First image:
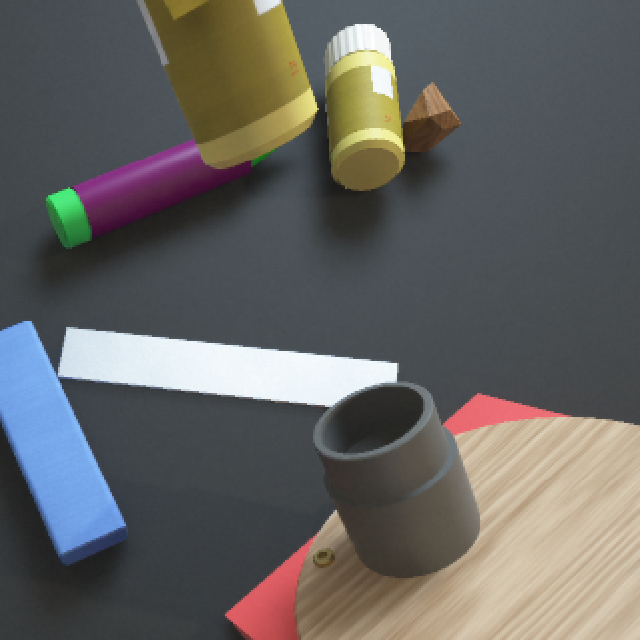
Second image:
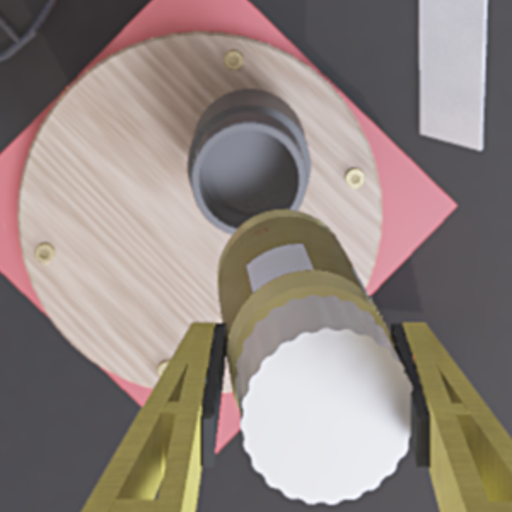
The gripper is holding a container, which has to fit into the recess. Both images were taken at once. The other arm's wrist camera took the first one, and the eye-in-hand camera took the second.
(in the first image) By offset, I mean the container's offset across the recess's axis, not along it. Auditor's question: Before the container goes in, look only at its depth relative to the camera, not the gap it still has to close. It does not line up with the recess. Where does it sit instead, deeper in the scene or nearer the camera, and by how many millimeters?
Deeper in the scene, 6.4 mm
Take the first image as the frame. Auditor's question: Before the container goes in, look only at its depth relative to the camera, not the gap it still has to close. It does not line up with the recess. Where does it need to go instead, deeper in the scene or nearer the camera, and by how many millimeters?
Nearer the camera, 6.4 mm
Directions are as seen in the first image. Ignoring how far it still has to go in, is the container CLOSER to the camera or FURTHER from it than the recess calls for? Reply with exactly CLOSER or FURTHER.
FURTHER
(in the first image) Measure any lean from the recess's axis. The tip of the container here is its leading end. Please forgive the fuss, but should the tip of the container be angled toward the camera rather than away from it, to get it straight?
No
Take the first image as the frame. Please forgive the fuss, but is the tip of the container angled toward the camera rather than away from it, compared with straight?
Yes
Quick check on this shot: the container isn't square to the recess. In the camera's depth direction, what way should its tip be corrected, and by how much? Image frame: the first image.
Away from the camera, 5°
